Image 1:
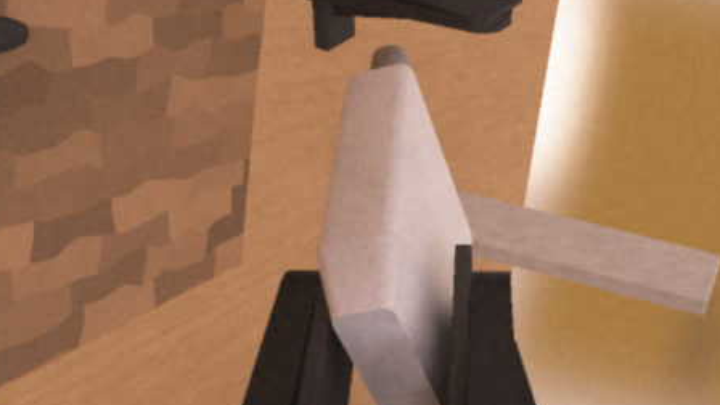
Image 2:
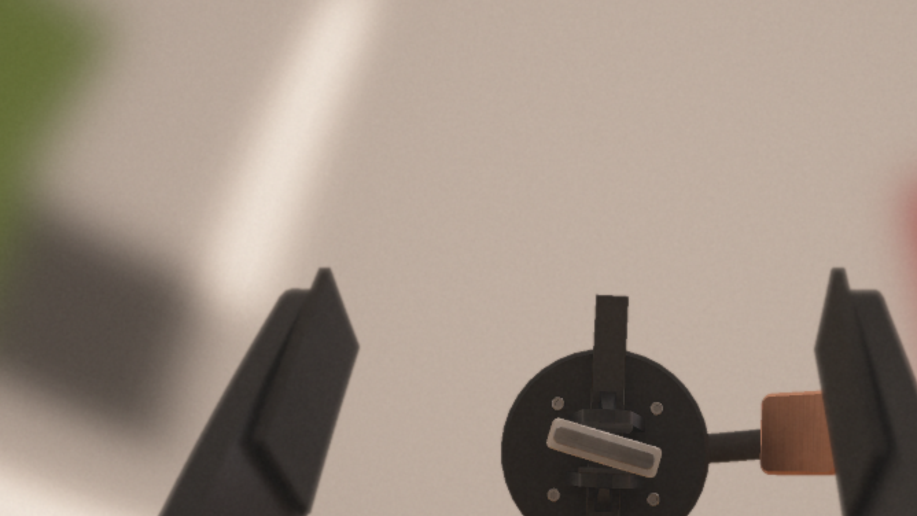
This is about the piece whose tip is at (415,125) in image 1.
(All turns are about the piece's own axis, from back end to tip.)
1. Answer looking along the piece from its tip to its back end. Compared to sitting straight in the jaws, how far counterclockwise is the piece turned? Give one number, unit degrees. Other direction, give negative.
-14
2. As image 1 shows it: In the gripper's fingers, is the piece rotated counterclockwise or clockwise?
Counterclockwise
